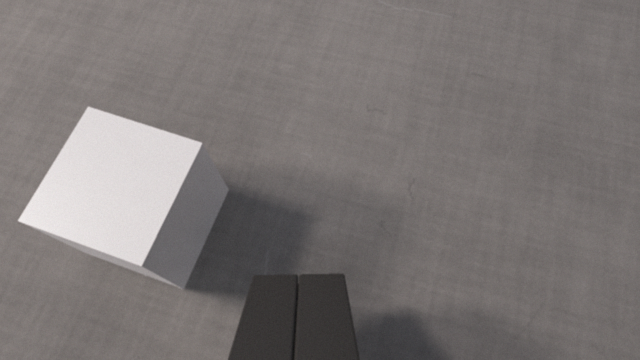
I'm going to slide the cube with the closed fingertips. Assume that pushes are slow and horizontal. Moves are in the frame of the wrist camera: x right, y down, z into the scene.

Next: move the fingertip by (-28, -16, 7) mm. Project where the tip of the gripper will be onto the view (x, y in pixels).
(174, 224)

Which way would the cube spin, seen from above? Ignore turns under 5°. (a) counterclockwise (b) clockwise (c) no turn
c

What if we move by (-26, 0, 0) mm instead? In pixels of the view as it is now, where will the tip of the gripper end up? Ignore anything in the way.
(172, 305)
